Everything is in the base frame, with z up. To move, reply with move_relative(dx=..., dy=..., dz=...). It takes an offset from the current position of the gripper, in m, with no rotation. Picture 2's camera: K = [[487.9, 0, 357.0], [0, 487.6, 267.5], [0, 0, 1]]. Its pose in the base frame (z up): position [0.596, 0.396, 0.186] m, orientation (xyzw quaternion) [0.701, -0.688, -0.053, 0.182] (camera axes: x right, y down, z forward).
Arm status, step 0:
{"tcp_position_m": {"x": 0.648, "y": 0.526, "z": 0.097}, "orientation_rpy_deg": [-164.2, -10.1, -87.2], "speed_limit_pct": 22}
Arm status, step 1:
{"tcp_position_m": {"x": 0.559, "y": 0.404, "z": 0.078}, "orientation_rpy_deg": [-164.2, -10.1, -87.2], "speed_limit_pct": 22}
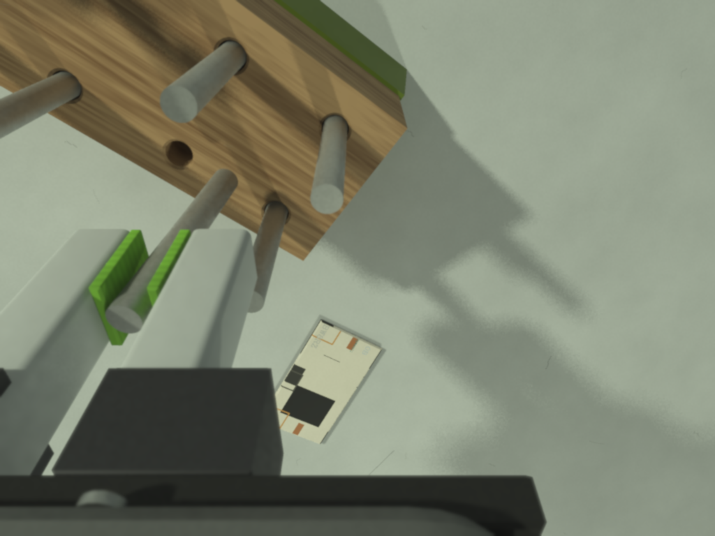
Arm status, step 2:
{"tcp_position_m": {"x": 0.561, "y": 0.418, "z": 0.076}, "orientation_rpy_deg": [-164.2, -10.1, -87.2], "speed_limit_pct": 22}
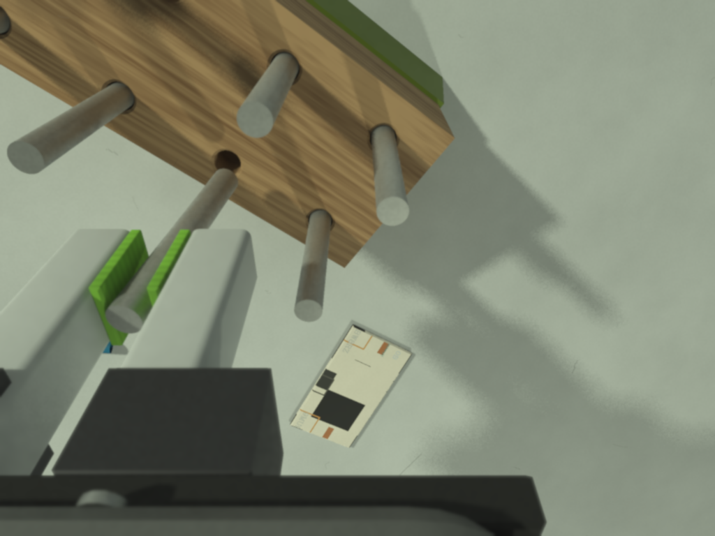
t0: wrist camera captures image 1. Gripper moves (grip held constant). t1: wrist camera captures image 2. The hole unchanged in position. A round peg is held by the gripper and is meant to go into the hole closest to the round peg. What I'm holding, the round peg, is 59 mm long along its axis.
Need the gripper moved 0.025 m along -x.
move_relative(dx=-0.025, dy=0.000, dz=0.000)
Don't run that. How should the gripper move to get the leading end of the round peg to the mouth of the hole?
move_relative(dx=0.003, dy=0.000, dz=-0.011)
